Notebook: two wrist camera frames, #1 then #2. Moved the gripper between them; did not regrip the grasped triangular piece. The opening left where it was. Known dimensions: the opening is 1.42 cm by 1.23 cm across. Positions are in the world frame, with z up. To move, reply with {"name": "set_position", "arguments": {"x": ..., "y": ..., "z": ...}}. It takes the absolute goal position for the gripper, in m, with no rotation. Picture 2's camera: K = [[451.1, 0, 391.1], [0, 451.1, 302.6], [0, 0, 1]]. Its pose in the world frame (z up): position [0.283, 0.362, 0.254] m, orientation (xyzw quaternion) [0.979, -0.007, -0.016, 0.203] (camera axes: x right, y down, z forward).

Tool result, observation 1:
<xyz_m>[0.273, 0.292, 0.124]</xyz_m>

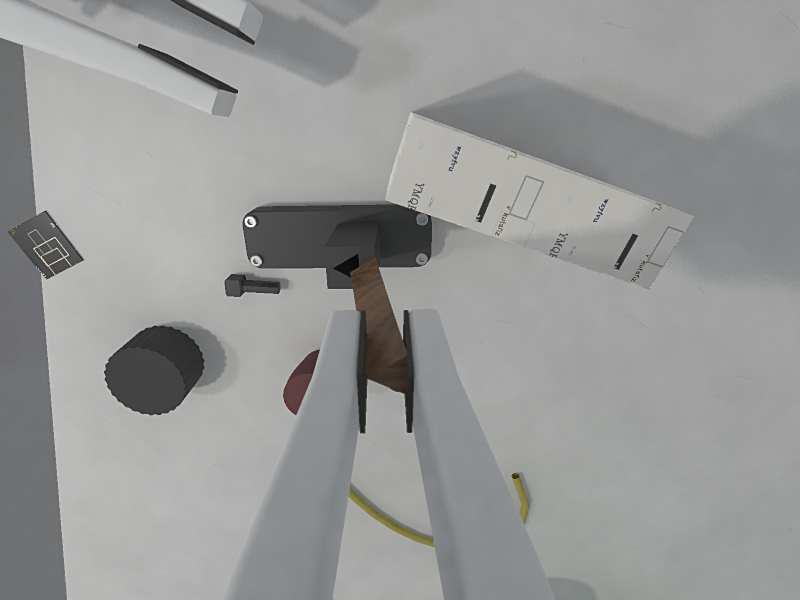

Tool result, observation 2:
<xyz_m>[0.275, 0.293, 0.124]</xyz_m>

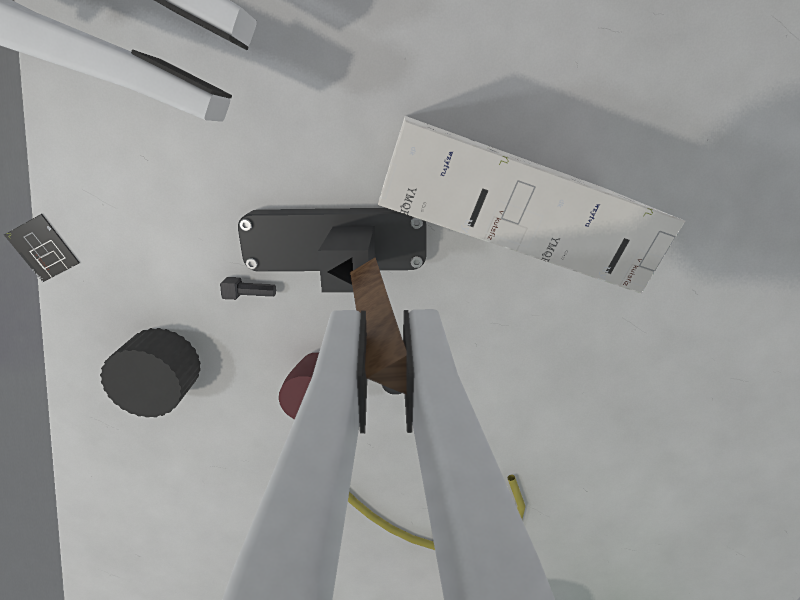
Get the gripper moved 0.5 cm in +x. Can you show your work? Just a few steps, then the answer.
Now at [0.275, 0.293, 0.124]
Move by [0.005, 0.000, 0.000]
x: 0.275 + 0.005 = 0.280
y: 0.293 + 0.000 = 0.293
z: 0.124 + 0.000 = 0.124
Final answer: {"name": "set_position", "arguments": {"x": 0.280, "y": 0.293, "z": 0.124}}
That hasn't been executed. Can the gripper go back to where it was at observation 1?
{"name": "set_position", "arguments": {"x": 0.273, "y": 0.292, "z": 0.124}}
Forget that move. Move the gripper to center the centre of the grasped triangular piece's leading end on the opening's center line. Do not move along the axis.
{"name": "set_position", "arguments": {"x": 0.264, "y": 0.292, "z": 0.124}}
